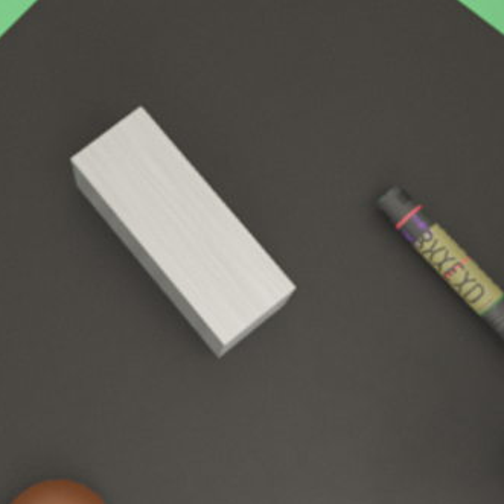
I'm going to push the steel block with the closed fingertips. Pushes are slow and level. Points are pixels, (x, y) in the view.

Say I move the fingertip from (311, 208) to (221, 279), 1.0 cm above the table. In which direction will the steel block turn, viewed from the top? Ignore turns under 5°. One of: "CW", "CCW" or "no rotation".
CW
